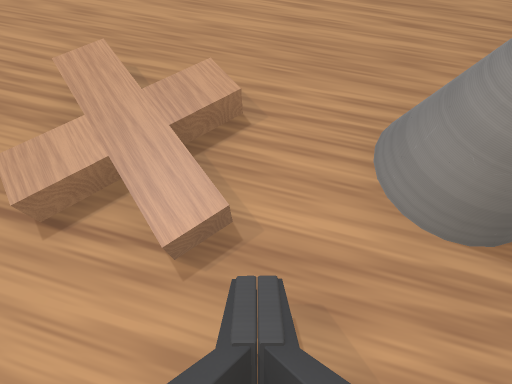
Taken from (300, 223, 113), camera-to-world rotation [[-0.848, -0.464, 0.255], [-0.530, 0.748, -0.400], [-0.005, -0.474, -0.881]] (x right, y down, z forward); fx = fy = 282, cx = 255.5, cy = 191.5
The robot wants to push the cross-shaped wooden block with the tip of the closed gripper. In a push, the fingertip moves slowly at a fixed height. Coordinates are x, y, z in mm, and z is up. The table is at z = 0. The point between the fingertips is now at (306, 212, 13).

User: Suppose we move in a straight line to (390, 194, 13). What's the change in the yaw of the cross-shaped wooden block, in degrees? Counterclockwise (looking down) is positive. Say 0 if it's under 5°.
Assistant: -17

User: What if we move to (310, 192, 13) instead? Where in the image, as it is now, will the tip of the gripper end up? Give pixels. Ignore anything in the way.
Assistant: (278, 247)

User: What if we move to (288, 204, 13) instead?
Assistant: (317, 313)

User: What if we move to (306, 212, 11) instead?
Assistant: (257, 303)

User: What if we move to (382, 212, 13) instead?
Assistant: (98, 196)
